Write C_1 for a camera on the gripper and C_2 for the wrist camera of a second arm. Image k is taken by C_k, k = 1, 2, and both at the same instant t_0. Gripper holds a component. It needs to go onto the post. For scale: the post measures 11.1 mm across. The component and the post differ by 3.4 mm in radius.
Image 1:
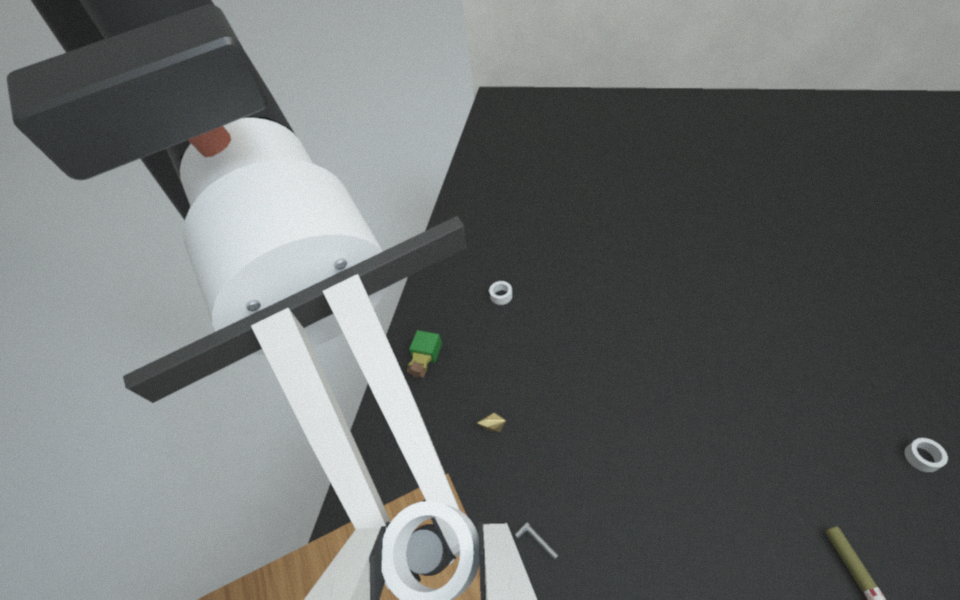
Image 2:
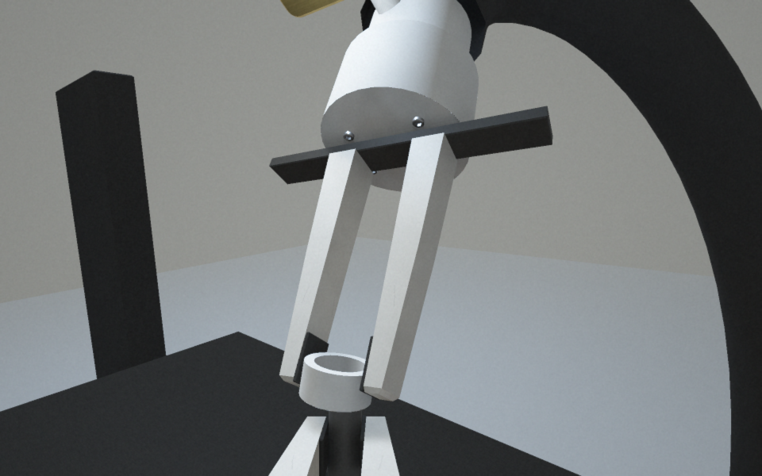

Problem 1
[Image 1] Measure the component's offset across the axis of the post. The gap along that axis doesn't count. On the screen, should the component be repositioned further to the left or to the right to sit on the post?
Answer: It should be repositioned further to the left.

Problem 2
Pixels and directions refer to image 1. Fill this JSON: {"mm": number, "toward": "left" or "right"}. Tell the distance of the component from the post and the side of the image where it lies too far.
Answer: {"mm": 4.3, "toward": "right"}

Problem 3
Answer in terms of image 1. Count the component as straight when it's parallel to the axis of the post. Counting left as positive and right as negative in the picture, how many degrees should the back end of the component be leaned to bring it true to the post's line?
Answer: -10°

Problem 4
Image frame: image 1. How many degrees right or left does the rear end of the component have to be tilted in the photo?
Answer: 10° right.

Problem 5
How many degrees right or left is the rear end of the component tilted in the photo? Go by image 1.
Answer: 10° left.
